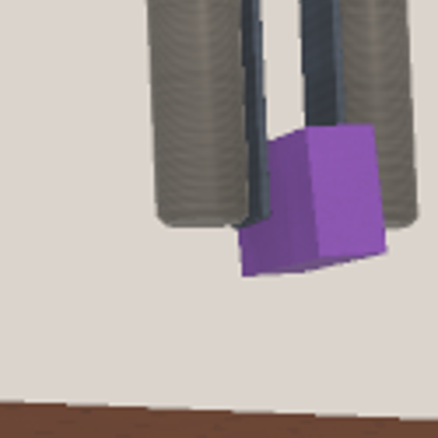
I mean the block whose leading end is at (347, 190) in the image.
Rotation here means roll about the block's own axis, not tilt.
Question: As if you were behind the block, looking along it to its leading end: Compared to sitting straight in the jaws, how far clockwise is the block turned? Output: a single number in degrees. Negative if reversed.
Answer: 4
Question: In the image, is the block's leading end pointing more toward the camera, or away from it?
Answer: Toward
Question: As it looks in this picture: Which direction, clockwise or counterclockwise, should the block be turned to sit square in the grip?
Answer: Clockwise
